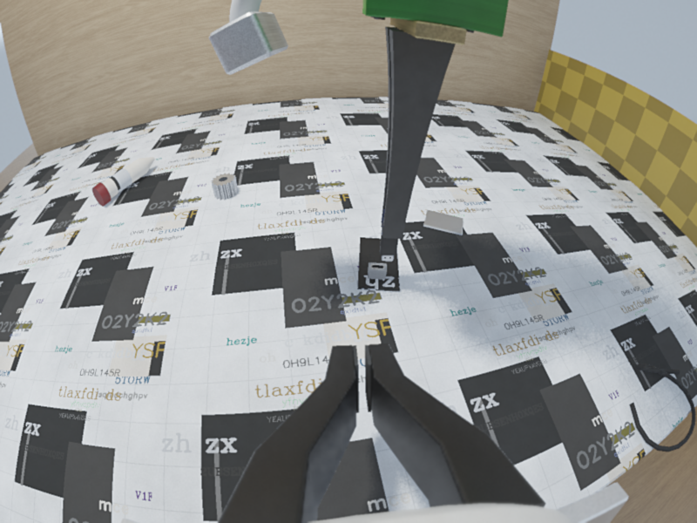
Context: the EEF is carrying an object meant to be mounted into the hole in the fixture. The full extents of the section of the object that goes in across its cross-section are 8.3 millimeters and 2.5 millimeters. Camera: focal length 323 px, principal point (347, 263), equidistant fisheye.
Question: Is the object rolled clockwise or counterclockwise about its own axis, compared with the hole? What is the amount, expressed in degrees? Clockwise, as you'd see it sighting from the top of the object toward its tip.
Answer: Can't tell exactly from this view: probably between 13.0° clockwise and 17.0° counterclockwise. A closer look or another angle would help.
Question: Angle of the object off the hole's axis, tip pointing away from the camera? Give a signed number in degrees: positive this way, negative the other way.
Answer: +1.3
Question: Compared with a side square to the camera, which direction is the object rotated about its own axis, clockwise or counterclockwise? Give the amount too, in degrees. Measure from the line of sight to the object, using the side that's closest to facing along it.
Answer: Hard to tell from this view: somewhere between 1.0° clockwise and 29.0° counterclockwise. I'd look again from closer, or from another side.
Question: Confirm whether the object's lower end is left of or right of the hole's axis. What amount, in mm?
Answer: Right, 6.2 mm
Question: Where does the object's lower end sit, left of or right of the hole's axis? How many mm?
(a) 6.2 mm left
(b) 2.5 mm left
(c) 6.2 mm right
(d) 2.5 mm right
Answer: c
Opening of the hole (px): (377, 266)
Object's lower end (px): (387, 259)
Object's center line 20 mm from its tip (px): (389, 238)
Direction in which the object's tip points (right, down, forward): [0.01, 0.70, 0.72]
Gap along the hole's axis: 9.7 mm
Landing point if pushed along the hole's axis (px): (385, 269)
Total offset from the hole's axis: 6.4 mm
